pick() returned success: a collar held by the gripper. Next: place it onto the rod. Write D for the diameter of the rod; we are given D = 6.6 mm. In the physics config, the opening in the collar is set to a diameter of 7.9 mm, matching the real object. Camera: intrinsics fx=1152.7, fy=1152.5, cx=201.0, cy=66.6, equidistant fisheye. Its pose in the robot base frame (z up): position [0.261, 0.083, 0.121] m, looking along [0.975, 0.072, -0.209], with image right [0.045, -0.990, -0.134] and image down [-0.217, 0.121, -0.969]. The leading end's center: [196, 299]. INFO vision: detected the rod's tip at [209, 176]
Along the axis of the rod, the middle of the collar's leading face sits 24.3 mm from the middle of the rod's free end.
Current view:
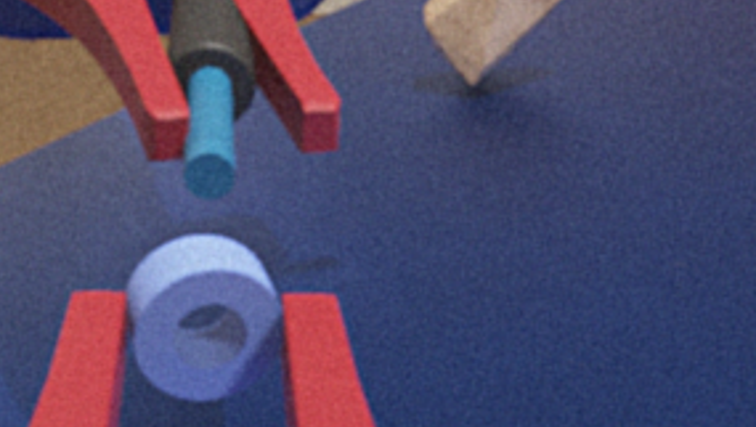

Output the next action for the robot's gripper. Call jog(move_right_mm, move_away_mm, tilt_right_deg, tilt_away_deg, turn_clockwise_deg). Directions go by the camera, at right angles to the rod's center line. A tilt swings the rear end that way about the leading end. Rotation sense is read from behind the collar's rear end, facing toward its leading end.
jog(1.3, -4.0, -11, 0, 0)
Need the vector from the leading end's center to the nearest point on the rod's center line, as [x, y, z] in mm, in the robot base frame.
[-0.4, -1.9, 3.7]
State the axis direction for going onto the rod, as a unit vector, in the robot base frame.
[0.99, 0.02, 0.10]
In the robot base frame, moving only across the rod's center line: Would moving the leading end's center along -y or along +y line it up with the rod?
-y
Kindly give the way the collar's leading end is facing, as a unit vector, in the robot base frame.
[0.97, 0.21, 0.13]
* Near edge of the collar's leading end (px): [197, 234]
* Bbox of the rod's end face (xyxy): [183, 152, 235, 200]
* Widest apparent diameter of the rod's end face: 52 px
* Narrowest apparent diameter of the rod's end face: 47 px
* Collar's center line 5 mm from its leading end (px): [205, 322]
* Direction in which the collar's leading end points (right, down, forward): [-0.19, -0.31, 0.93]
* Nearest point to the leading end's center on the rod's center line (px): [208, 267]
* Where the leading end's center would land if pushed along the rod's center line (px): [198, 205]
